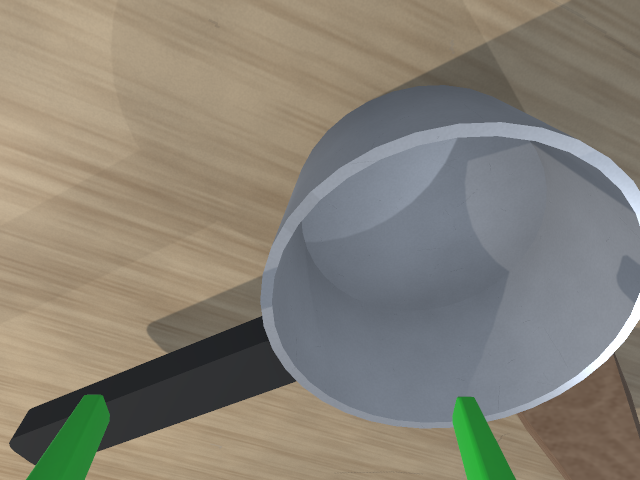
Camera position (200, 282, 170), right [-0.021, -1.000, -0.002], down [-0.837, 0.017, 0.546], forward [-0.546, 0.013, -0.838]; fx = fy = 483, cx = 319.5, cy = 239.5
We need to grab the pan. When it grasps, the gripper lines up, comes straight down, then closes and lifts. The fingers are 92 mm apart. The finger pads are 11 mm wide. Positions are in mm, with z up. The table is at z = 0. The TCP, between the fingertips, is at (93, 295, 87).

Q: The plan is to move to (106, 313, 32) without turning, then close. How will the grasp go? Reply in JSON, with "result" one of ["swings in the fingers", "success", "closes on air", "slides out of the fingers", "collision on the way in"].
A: {"result": "success"}

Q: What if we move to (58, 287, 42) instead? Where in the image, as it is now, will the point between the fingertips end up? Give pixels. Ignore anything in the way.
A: (315, 366)
